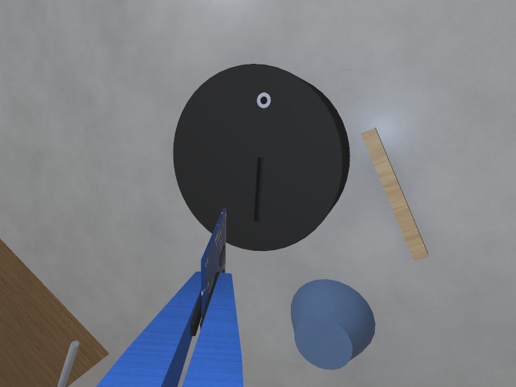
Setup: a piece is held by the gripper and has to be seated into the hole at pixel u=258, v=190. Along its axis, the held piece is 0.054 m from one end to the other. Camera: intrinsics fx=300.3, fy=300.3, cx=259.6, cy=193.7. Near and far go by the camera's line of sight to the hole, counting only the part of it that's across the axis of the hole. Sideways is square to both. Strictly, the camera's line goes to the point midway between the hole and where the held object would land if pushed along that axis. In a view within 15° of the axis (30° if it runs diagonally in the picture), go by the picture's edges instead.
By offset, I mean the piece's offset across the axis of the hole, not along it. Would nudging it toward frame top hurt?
No
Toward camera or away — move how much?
12.0 mm toward the camera.
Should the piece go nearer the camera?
Yes
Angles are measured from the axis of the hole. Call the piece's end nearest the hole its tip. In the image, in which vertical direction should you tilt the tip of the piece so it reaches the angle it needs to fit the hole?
Down
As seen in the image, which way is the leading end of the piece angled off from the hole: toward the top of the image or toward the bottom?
top
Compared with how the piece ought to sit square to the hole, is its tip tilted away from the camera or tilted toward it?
Away from the camera
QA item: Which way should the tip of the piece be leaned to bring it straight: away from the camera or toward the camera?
The tip should be leaned 16° toward the camera.
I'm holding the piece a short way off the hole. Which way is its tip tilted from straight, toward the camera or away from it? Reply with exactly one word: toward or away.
away
